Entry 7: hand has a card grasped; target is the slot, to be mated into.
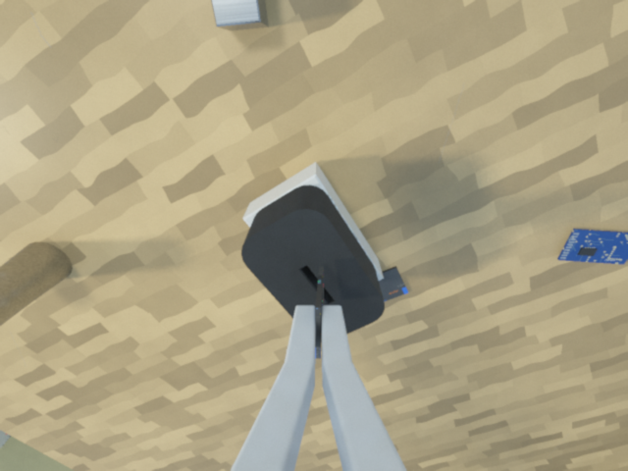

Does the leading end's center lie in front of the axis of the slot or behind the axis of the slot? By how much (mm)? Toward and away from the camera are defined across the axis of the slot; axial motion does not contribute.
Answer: 3 mm in front
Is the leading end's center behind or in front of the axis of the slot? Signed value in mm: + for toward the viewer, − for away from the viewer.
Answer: 3
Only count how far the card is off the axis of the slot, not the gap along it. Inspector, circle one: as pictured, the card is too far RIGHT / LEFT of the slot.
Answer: Right
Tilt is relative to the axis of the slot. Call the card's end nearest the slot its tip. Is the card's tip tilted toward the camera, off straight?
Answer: No.
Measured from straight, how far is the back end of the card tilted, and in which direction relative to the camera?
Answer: 6.2°, toward the camera
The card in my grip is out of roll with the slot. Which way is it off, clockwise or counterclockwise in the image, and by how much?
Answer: Clockwise, by 32.1°.
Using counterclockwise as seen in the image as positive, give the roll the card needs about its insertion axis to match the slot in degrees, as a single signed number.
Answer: 32.1
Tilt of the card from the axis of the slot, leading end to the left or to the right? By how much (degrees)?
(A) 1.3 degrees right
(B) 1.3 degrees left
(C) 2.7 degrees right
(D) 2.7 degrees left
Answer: C
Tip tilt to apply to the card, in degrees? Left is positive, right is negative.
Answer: +2.7°
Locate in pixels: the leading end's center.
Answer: [321, 288]
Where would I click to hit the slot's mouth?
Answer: [318, 286]
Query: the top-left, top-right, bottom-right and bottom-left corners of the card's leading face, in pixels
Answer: [319, 265], [323, 266], [323, 309], [319, 309]
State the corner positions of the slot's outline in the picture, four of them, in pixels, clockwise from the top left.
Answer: [300, 269], [307, 265], [335, 301], [328, 304]
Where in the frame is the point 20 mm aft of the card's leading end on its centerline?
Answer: [319, 314]
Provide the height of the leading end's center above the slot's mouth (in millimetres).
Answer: 5
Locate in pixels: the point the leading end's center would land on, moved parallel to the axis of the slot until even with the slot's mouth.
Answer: [321, 281]
